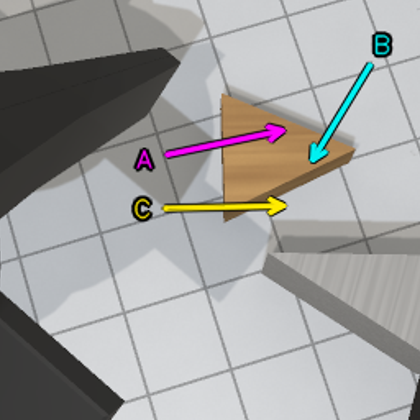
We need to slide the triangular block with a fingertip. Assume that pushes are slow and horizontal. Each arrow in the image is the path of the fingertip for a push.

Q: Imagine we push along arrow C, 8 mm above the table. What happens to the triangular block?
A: It slides, and turns counterclockwise by about 50° (seen from above).
